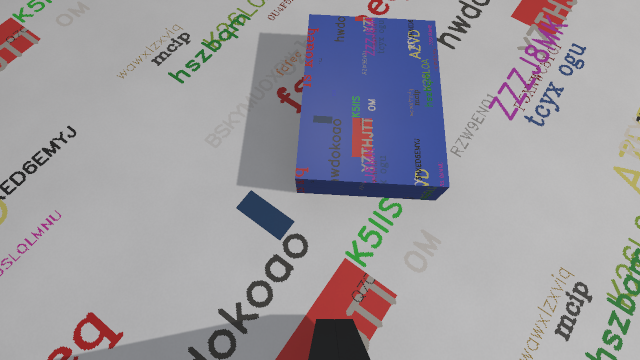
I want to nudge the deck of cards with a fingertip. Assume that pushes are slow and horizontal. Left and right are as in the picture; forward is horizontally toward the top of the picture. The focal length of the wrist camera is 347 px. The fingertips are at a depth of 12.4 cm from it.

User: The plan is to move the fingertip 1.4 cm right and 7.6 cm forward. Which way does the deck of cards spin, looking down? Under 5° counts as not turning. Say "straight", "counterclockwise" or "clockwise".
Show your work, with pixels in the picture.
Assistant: The push goes from (333, 337) to (362, 146).
In the picture, it goes mostly up.
The center of mass is at (369, 102). Projected to the push's height, it's at (368, 106).
The push's line passes through the center of mass.
Pushing up, through the center of mass, slides it with almost no turn.
Answer: straight

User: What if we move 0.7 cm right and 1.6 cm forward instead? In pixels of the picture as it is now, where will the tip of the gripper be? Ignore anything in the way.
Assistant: (351, 292)

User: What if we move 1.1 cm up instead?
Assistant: (335, 339)
